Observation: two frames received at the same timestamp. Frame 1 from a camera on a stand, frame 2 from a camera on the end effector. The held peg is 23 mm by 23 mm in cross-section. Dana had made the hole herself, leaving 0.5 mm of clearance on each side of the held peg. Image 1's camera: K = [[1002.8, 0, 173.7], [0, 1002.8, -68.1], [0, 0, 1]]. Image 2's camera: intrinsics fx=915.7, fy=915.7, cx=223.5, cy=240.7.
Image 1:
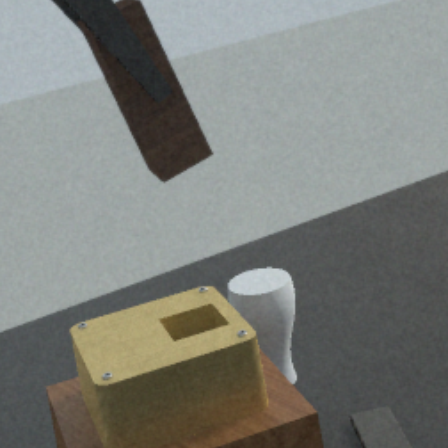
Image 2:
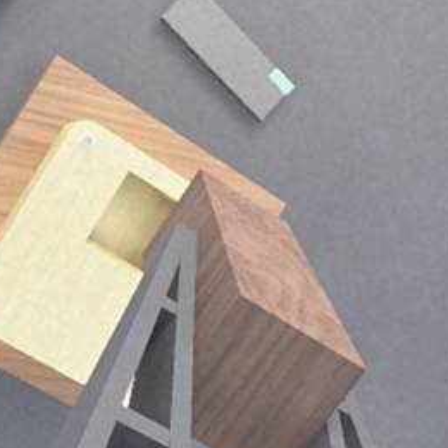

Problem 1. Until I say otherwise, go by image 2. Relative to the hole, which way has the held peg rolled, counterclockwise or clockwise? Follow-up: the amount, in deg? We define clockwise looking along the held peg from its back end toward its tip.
0°
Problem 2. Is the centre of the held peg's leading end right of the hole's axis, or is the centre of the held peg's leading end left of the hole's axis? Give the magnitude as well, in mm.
right, 5.1 mm
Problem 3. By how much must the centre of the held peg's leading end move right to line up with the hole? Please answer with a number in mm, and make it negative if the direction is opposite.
-5.1
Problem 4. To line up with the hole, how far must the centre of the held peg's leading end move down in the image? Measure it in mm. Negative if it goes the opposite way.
4.2
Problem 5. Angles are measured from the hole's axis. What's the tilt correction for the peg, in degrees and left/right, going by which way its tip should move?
8° left
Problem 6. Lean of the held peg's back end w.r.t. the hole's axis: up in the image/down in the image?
down
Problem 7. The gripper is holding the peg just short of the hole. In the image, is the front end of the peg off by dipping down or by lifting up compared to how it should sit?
up
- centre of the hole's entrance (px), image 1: (193,321)
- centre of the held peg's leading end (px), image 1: (180,162)
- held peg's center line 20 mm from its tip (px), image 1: (160,119)
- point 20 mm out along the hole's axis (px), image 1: (184,274)
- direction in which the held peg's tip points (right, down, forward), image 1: [0.42, 0.90, 0.12]
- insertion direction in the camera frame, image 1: [0.18, 0.98, 0.05]
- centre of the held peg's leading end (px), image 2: (214,237)
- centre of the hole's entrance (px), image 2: (142,227)
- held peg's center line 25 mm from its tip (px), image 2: (226,280)
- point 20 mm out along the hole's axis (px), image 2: (154,234)
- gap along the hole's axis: 66.4 mm
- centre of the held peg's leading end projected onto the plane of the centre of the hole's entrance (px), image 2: (159,212)
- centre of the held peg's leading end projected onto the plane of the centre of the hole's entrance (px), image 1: (209,319)
